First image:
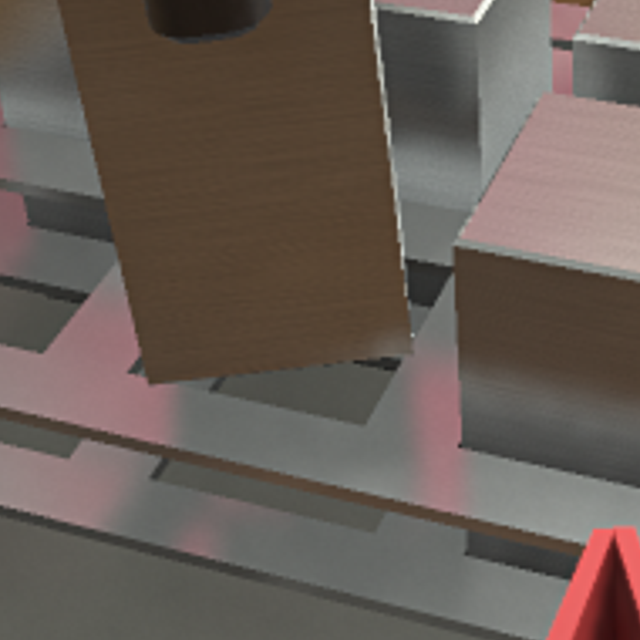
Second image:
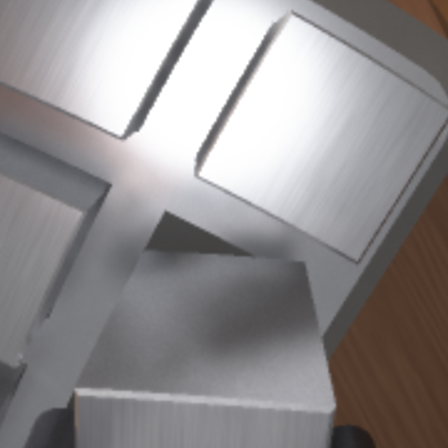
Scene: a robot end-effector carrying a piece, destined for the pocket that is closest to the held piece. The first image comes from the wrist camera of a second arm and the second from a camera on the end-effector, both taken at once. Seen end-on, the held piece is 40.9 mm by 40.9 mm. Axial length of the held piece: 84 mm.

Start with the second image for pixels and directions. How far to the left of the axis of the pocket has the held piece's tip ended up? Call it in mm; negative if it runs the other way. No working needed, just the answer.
-5.6

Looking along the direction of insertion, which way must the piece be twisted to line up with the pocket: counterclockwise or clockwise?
clockwise

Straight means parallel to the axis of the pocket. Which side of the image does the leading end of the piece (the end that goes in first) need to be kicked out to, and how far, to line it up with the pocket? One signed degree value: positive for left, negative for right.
3.7°

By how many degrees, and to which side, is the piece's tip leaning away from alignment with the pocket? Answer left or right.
3.7 degrees, right

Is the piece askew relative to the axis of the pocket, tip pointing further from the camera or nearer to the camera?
Nearer

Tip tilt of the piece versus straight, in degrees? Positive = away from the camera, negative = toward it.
-2.1°

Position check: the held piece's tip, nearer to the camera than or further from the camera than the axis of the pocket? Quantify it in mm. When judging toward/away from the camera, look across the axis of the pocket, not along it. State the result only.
2.0 mm further

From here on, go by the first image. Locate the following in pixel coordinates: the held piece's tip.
(281, 296)

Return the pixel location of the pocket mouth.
(296, 318)

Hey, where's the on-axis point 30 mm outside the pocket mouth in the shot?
(278, 173)

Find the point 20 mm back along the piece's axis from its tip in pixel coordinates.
(263, 192)

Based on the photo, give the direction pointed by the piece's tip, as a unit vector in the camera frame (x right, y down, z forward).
[0.08, 0.80, 0.59]

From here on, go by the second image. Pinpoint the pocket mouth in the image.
(198, 310)

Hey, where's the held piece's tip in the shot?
(219, 328)

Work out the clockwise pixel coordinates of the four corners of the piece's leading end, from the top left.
(147, 252), (300, 263), (285, 399), (144, 389)

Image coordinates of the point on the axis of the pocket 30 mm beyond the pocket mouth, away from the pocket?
(197, 347)

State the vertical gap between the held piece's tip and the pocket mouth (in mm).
9.8

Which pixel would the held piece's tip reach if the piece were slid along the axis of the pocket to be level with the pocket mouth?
(218, 317)

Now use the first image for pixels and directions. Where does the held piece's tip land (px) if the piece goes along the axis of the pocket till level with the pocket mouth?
(287, 341)

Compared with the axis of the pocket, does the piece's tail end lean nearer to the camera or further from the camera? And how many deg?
3.6° further

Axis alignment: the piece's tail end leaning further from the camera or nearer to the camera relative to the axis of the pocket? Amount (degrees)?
3.6° further
